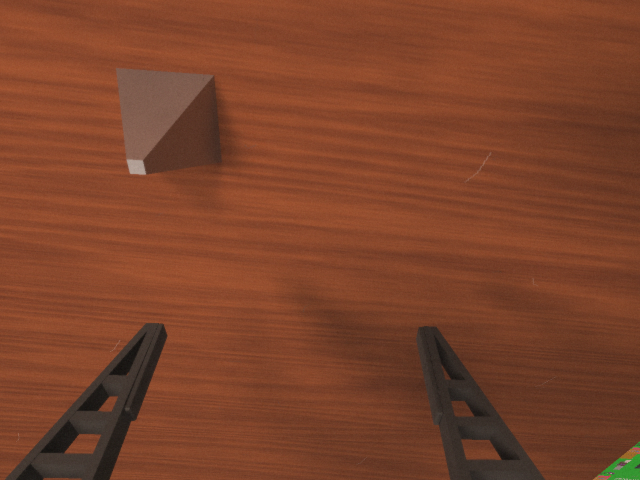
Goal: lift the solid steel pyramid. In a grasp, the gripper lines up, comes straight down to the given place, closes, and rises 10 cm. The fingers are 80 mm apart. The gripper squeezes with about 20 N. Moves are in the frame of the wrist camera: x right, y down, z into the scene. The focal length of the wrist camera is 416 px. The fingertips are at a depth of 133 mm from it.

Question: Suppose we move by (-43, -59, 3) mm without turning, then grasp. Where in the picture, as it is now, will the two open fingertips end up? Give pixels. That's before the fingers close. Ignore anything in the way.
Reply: (38, 146) and (283, 148)

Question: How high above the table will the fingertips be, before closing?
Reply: 23 mm

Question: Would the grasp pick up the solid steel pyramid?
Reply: Yes

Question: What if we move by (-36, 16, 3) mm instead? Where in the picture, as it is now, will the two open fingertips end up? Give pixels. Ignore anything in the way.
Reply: (57, 376) and (303, 379)

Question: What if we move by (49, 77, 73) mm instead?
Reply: (319, 454) and (481, 456)

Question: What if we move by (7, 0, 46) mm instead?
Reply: (222, 306) and (408, 308)

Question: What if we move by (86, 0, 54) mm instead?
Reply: (401, 303) and (580, 305)
